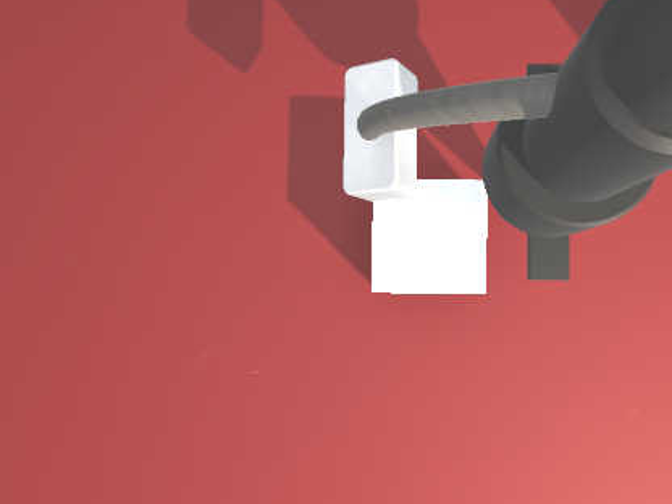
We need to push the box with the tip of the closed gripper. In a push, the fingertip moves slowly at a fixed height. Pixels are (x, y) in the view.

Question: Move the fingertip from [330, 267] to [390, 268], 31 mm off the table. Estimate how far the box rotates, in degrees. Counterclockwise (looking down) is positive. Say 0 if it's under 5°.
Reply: 6

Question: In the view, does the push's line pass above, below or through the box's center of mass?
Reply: Below it

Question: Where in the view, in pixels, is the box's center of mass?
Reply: [428, 239]

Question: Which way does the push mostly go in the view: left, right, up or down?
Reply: right
